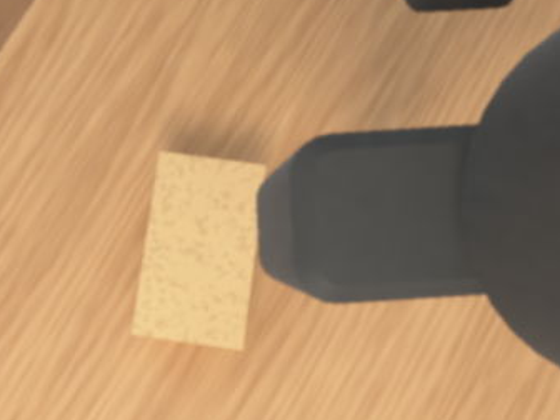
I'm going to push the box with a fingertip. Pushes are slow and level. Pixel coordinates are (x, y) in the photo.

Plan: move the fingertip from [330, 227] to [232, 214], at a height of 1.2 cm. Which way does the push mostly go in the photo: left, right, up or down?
left

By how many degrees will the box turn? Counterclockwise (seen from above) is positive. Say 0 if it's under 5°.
17
